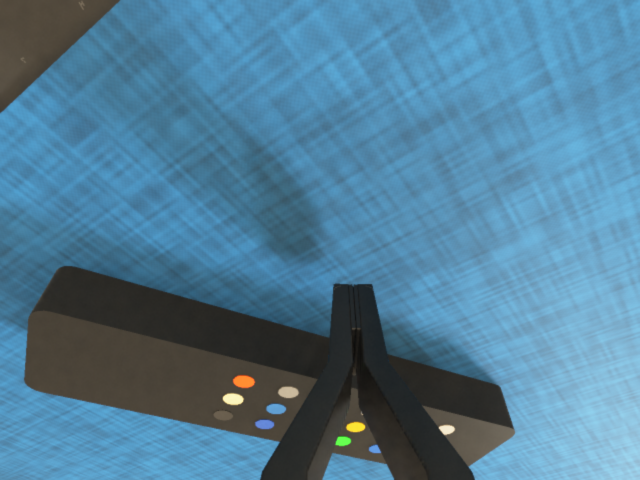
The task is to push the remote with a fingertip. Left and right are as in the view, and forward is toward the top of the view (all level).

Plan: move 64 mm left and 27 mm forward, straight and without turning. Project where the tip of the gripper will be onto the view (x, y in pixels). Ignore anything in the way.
(115, 240)

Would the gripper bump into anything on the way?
No.

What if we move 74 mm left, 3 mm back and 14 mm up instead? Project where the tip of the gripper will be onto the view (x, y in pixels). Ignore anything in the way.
(93, 353)

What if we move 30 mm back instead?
(347, 365)

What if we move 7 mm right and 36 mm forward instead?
(385, 216)
